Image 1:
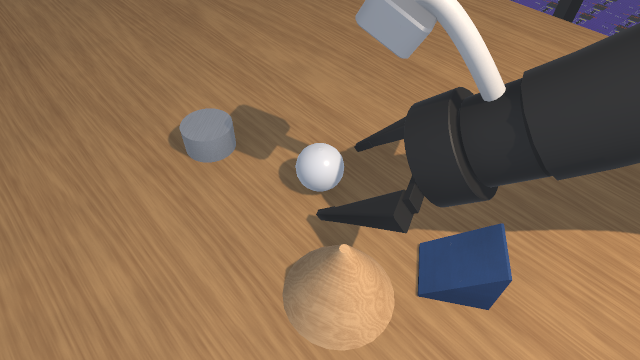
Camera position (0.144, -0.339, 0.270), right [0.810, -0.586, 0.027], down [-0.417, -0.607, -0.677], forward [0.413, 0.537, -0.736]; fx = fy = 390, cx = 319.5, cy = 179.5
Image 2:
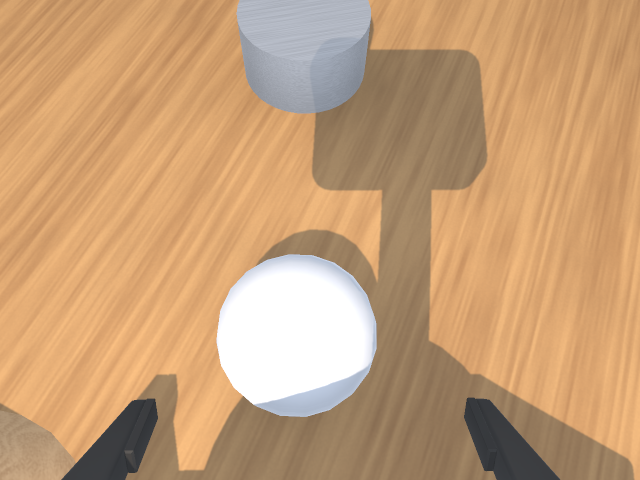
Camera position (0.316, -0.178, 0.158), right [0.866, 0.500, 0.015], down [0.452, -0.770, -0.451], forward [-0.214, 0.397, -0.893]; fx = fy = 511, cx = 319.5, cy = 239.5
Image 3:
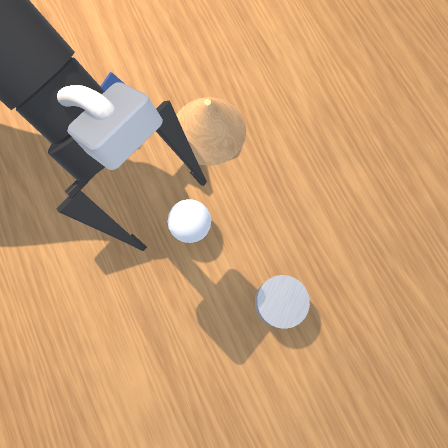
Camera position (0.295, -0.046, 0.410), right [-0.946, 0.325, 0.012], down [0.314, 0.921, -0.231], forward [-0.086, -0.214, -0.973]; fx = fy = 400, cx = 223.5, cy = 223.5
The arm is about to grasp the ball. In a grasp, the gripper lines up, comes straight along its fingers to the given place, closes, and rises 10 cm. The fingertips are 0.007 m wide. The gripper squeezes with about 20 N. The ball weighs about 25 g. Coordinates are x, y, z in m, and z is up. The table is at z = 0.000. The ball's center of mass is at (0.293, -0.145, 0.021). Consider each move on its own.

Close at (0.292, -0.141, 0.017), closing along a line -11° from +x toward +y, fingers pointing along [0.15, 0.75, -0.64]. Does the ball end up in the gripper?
Yes

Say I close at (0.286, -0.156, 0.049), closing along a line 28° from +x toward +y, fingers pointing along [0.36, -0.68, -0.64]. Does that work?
No

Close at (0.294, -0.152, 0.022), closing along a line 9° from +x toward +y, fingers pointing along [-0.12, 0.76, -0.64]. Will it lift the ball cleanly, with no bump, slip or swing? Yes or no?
Yes
